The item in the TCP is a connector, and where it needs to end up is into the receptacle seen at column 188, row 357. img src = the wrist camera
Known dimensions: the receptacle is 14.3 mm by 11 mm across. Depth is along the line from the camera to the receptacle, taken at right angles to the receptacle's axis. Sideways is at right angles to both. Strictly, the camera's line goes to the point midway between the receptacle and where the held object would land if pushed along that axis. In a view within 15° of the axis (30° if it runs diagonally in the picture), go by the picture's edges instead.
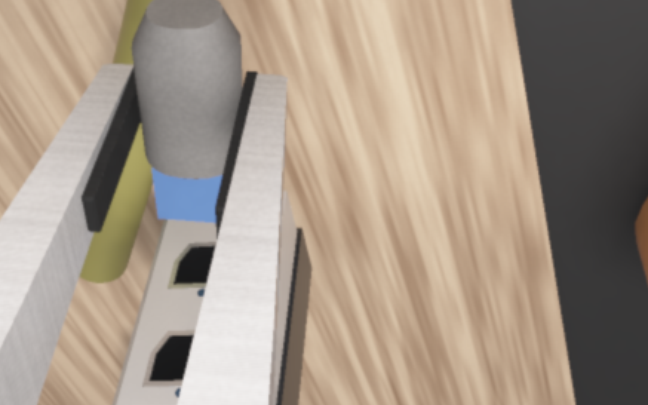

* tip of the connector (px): [199, 202]
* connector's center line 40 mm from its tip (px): [185, 25]
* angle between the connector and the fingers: 90°
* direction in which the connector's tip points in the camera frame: [-0.02, 0.76, 0.65]
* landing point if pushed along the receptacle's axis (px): [234, 302]
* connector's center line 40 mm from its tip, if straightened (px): [138, 27]

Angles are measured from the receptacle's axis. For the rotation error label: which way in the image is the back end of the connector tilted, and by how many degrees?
Right, 10°

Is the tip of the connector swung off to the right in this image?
No.

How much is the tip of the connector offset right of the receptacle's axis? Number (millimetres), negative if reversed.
13

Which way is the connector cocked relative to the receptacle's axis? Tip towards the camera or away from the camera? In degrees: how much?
away, 4°

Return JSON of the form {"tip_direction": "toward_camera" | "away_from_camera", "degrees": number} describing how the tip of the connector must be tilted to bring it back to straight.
{"tip_direction": "toward_camera", "degrees": 4}

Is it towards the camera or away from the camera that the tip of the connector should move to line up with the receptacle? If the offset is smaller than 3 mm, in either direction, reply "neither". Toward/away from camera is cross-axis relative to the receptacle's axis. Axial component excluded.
towards
